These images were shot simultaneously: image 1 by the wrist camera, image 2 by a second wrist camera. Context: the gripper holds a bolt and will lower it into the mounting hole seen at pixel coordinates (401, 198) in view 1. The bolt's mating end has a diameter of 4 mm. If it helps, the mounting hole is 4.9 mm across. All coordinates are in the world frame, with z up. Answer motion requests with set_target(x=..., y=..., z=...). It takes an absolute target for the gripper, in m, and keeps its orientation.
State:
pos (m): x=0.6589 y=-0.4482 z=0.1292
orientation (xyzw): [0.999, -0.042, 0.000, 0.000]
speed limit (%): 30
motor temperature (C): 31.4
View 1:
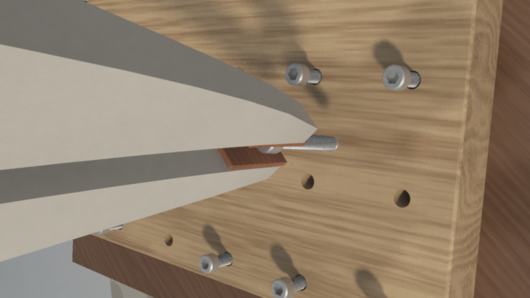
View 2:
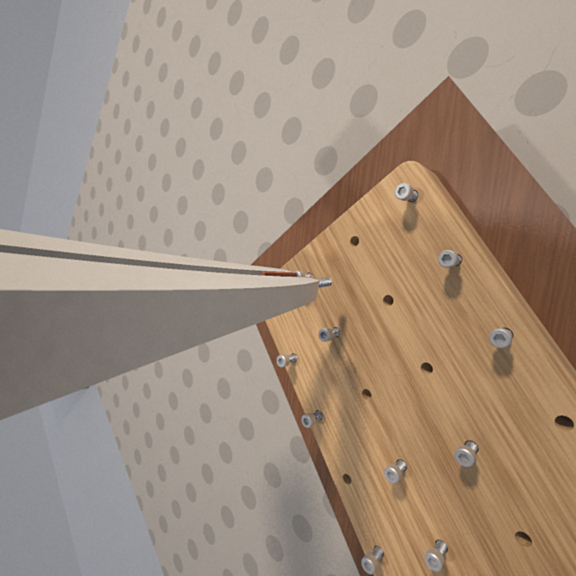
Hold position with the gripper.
set_target(x=0.6589, y=-0.4482, z=0.1292)

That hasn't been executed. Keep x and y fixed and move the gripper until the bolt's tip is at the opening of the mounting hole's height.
set_target(x=0.6589, y=-0.4482, z=0.1147)

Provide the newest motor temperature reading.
31.4 C
